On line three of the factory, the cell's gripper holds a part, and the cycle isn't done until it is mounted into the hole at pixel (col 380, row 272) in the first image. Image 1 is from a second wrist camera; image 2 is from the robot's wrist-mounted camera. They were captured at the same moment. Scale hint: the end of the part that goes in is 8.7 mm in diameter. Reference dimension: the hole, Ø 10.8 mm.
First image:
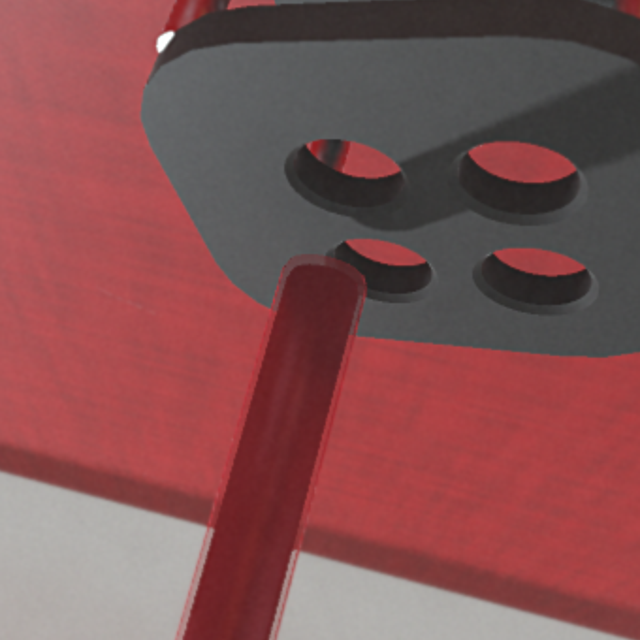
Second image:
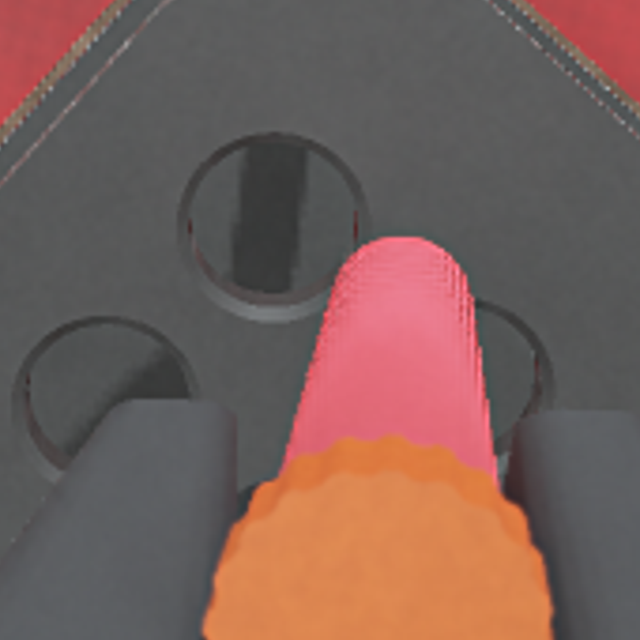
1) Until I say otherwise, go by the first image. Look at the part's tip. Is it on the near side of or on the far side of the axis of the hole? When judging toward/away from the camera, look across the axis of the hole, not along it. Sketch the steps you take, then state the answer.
The first image: leading end at (326, 272), hole at (380, 272)
The second image: leading end at (401, 305), hole at (273, 228)
Let g be the gap along the axis, d the offset away from the first image's camera, and s the offset to the right in the first image
s ≈ -5.3 mm
In the first image it looks 1.3 mm out along the axis: 0.86 g + 0.52 d + 0.01 s = 1.3
In the second image it looks 5.0 mm out along the axis: 0.22 g - 0.88 d + 0.41 s = 5.0
Solving: g = 5.6 mm, d = -6.7 mm
=> Near side
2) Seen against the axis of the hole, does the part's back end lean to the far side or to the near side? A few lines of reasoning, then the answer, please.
Leading end at (326, 272)
30 mm back along its center line: (246, 563)
If it were straight, that would be at (245, 553)
The difference has a component of 12.0 px to the far side
At about 3.08 px/mm, that's 12.0 / 3.08 = 3.9 mm
Its back end leans asin(3.9 / 30) = 7° that way, so its leading end points to the near side
=> Far side
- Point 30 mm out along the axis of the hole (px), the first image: (311, 533)
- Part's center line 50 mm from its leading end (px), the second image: (390, 468)
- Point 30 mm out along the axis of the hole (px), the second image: (277, 353)
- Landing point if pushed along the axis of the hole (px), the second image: (396, 283)
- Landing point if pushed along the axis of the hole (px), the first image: (339, 226)
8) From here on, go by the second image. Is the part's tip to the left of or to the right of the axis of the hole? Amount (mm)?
Right, 7.8 mm
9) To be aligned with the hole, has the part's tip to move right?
No
